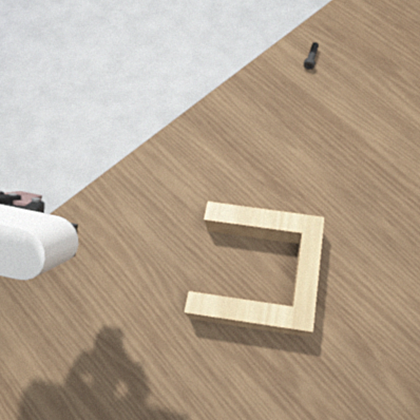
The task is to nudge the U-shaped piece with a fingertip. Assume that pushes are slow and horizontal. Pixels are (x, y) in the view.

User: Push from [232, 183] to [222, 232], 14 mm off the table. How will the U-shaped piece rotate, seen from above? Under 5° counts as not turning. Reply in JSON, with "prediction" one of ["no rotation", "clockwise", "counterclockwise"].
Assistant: {"prediction": "counterclockwise"}
